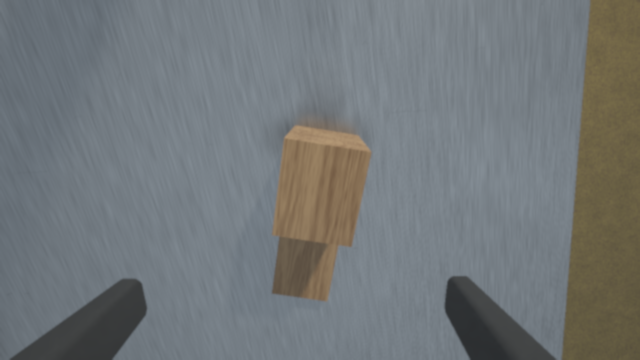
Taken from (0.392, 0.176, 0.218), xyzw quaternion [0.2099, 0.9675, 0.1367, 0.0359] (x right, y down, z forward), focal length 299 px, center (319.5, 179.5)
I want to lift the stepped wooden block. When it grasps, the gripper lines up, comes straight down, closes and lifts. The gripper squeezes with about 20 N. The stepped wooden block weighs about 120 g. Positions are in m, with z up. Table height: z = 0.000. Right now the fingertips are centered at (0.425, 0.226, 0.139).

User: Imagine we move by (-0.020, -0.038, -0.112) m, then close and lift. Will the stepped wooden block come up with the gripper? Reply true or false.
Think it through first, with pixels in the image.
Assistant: Open fingertips: (239, 123) and (387, 120)
Their height above the table: 0.027 m
Way in: clear.
The fingers overlap it by 0.037 m from their tips.
They only catch its edge, so the first finger pushes it aside.
Answer: false
